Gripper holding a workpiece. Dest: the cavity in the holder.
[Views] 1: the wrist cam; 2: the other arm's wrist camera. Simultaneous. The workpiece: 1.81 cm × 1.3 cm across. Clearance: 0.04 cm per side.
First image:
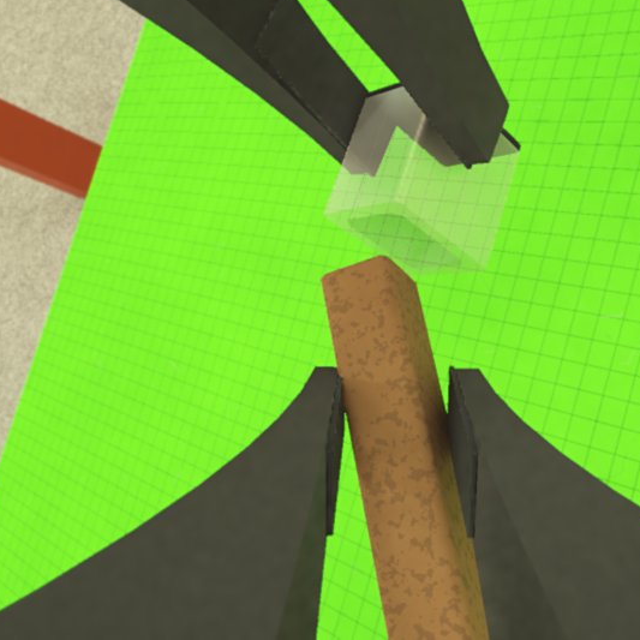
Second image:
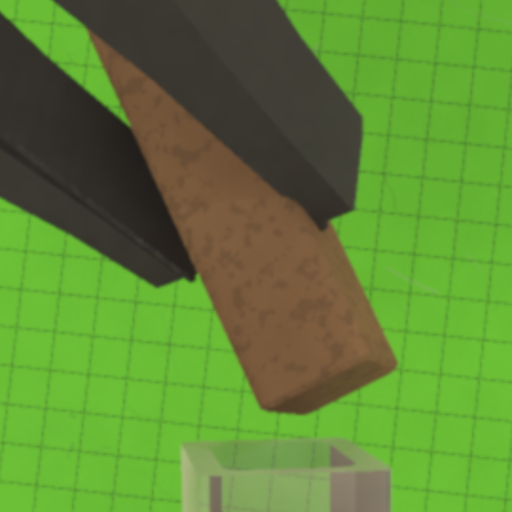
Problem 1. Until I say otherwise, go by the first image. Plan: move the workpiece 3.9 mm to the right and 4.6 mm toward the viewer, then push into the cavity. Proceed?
Not yet. Tilt the workpiece's rear end 28.1° to the left and 5.5° away from the viewer, pivoting on its tip. Roll it 22.9° anticlockwise, as seen from its rear end. Then make that move, and push it straight in.
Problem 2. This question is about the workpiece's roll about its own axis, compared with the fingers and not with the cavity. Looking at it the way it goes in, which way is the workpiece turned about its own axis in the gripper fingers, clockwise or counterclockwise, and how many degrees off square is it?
21.3° counterclockwise
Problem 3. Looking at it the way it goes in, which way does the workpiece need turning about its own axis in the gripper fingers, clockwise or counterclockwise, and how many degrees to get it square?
21.3° clockwise
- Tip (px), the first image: (369, 279)
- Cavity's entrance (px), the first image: (405, 242)
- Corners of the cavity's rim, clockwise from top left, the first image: (342, 220), (397, 211), (467, 264), (411, 269)
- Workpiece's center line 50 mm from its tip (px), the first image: (430, 567)
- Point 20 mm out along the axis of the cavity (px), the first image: (371, 347)
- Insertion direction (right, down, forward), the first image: [0.30, -0.91, 0.30]
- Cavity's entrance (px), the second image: (278, 454)
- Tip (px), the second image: (334, 389)
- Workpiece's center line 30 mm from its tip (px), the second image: (219, 145)
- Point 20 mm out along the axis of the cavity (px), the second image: (277, 266)
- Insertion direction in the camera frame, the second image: [0.01, 0.99, 0.15]
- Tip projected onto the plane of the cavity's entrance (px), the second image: (334, 453)
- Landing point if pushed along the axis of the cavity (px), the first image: (381, 245)
